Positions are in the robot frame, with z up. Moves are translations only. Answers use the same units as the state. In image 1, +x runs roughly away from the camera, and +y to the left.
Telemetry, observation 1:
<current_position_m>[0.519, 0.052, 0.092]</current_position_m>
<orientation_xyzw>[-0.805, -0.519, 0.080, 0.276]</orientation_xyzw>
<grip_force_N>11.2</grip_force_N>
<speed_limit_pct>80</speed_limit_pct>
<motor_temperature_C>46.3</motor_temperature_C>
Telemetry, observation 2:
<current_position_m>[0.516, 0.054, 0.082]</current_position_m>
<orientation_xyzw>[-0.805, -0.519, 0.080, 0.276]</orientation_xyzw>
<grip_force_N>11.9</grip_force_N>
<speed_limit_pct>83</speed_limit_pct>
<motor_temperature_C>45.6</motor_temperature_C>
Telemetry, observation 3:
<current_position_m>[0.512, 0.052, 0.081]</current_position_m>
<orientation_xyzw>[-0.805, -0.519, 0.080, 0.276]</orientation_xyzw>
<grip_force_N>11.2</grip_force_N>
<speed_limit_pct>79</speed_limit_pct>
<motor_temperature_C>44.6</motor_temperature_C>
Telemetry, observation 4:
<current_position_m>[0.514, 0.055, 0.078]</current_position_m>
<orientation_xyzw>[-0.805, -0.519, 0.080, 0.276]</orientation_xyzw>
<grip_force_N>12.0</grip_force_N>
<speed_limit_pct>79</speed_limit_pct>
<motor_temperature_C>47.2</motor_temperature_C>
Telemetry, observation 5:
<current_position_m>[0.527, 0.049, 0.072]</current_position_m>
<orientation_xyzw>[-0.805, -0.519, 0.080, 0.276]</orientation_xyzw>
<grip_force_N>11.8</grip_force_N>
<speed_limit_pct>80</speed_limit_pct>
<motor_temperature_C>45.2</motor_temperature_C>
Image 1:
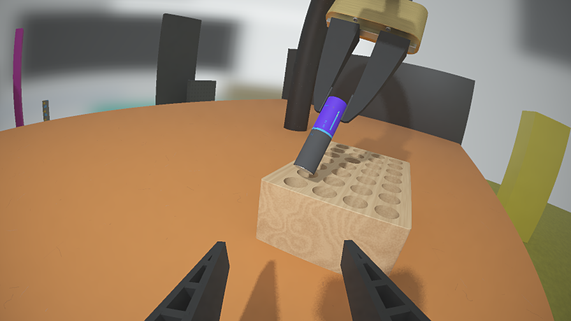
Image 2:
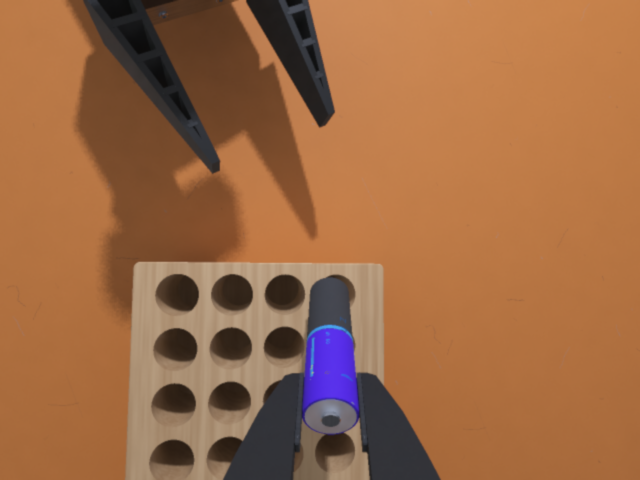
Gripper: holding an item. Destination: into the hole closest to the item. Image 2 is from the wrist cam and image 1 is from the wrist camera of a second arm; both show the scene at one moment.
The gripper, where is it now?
[0.527, 0.049, 0.072]

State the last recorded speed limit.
80%

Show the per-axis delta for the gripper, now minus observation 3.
[0.015, -0.003, -0.009]

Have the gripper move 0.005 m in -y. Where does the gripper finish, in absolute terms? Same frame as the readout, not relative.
[0.527, 0.044, 0.072]
